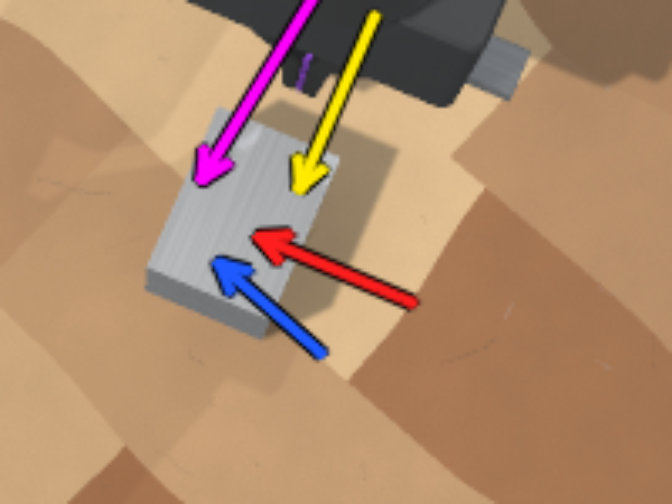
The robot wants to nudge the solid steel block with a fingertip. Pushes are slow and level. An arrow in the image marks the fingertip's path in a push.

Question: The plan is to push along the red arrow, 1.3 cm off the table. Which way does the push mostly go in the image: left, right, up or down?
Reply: left

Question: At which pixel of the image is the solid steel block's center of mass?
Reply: [240, 225]

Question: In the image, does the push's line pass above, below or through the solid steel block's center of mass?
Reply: Through it

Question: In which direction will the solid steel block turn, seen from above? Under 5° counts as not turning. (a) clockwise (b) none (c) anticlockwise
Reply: b
